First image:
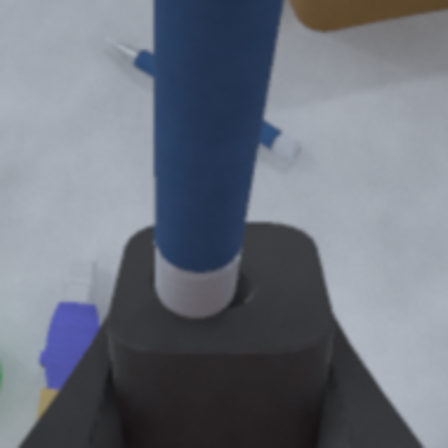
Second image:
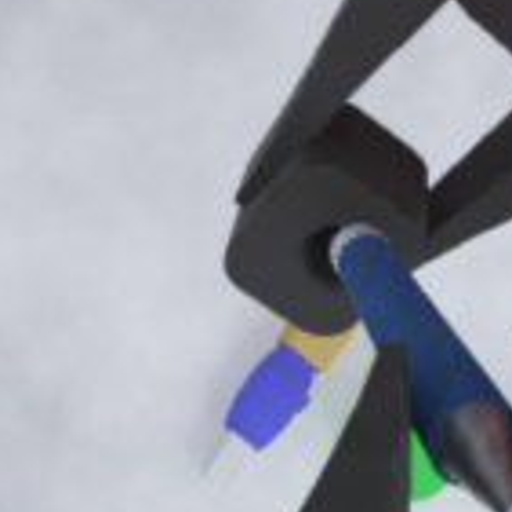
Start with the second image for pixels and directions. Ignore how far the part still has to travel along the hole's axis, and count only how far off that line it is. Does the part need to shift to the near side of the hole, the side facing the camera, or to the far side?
far
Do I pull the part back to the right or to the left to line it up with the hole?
left
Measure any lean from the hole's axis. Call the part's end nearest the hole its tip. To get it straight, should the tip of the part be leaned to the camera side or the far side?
Lean it 23° to the camera side.
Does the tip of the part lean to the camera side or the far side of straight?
It leans to the far side, by 23°.
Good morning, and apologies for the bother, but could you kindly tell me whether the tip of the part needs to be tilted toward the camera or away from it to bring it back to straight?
Toward
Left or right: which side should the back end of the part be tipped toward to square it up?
Left
